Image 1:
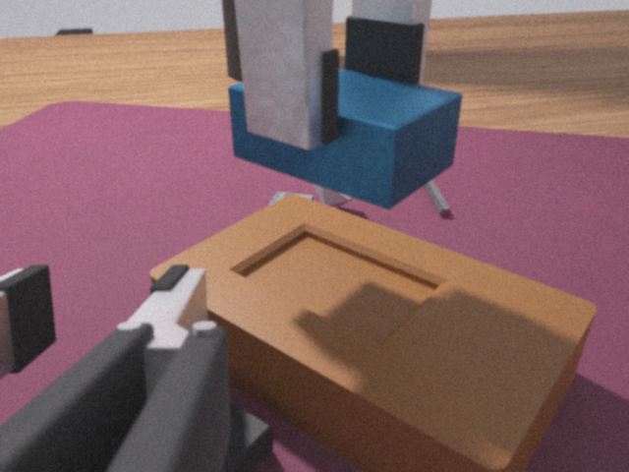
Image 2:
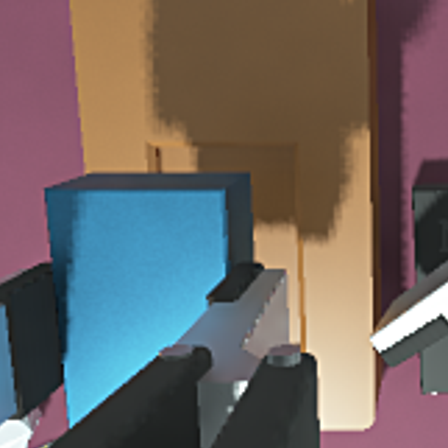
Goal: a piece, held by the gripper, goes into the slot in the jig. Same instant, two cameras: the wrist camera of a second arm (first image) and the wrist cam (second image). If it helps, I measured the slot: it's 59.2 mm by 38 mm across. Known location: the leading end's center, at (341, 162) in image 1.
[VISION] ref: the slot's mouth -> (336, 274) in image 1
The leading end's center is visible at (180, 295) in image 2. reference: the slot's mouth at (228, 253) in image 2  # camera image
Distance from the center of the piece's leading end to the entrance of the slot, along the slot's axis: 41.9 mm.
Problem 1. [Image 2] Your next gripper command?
It's lined up and straight, so push it straight in.
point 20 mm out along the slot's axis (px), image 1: (337, 224)
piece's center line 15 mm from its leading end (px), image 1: (342, 114)
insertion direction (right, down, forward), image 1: [0.00, 0.86, 0.52]
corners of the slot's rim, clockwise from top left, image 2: (153, 148), (291, 148), (299, 354), (168, 354)
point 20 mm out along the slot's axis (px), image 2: (207, 272)
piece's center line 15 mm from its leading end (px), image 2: (157, 316)
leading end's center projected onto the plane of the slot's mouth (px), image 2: (228, 251)
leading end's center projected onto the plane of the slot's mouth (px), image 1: (338, 275)
